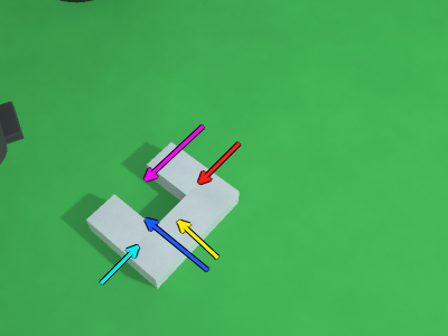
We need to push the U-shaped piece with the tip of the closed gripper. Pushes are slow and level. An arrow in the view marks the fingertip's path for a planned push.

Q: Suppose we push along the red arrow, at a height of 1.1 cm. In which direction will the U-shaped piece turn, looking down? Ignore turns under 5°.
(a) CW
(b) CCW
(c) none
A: c
